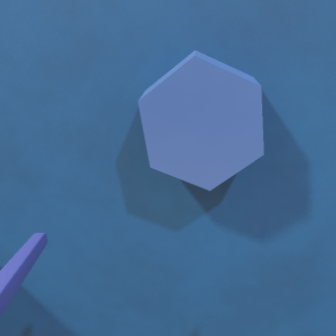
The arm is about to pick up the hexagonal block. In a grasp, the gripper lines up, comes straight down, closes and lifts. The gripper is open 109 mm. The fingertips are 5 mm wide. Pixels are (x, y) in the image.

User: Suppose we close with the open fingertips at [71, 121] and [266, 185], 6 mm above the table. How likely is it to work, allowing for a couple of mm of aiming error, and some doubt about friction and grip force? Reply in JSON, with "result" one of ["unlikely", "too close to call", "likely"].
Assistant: {"result": "too close to call"}
